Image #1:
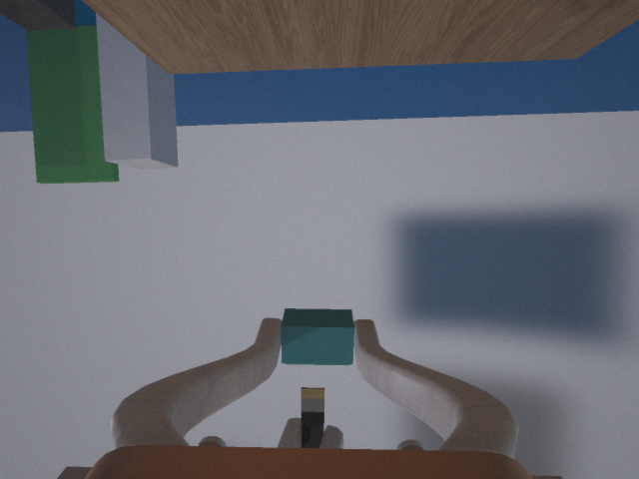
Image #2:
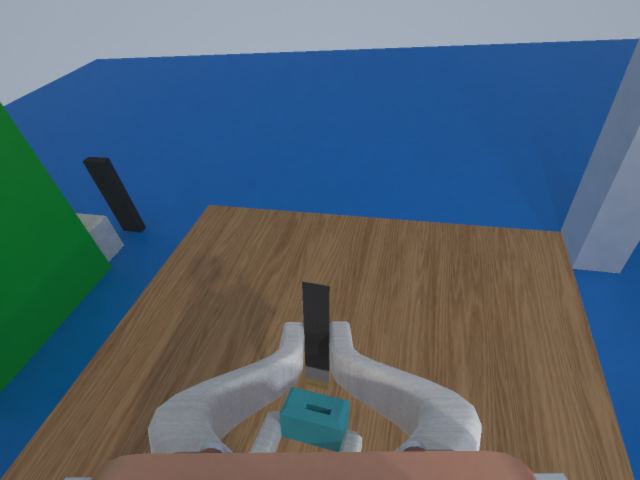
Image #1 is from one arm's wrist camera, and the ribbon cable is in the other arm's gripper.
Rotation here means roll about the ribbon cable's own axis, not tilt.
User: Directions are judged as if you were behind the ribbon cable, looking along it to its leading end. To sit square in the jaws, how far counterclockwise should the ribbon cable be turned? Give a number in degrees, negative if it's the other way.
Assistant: 16.5

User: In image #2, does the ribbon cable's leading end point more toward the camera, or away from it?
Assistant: Away
